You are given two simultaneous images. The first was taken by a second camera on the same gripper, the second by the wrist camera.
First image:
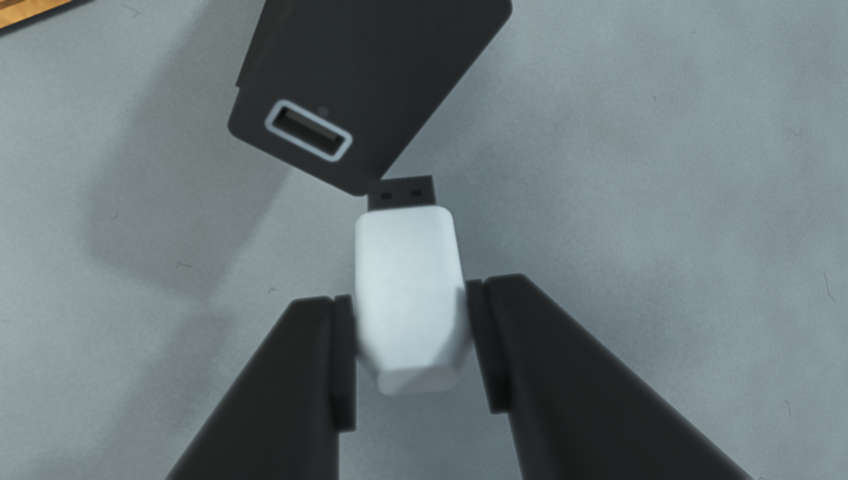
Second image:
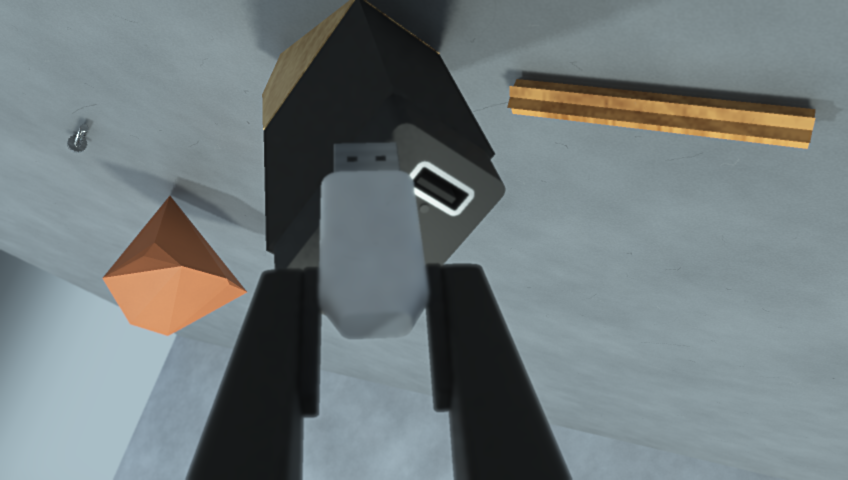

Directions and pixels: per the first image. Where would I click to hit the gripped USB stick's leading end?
(400, 187)
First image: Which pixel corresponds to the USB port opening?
(308, 131)
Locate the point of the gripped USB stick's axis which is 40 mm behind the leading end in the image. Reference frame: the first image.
(414, 344)
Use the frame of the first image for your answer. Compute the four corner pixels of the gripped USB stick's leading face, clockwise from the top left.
(366, 180), (432, 174), (434, 194), (369, 200)
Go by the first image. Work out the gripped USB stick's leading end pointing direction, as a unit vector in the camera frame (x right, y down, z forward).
[-0.07, -0.61, 0.79]
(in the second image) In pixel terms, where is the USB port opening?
(439, 189)
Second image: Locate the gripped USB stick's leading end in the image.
(365, 152)
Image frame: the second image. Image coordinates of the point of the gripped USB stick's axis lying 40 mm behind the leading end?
(373, 293)
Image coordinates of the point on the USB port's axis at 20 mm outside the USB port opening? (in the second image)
(460, 242)
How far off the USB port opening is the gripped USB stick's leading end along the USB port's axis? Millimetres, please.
2.9 mm
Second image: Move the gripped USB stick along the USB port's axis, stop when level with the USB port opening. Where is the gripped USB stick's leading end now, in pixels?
(363, 145)
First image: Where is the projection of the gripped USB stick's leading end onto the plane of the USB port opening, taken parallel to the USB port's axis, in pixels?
(401, 177)
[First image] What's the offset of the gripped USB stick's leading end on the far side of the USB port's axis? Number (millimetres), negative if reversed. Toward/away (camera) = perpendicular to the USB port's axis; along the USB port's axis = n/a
+7.4
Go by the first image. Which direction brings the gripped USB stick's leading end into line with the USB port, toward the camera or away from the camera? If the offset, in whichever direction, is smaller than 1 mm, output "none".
toward
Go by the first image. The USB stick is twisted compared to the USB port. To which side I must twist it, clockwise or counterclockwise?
Clockwise
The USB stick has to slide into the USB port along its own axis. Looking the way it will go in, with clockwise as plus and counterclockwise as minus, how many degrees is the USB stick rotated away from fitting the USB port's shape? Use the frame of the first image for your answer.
-37°
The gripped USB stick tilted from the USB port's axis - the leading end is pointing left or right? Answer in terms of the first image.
left
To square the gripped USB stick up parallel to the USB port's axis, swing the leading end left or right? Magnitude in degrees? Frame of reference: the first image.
right, 4°
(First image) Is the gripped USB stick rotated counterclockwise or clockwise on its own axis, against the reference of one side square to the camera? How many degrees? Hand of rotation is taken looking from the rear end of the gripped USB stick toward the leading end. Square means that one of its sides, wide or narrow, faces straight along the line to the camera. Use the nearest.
counterclockwise, 1°
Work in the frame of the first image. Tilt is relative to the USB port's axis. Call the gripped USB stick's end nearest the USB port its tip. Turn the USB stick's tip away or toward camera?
toward
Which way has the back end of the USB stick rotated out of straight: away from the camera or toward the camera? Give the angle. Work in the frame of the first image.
Toward the camera, 6°
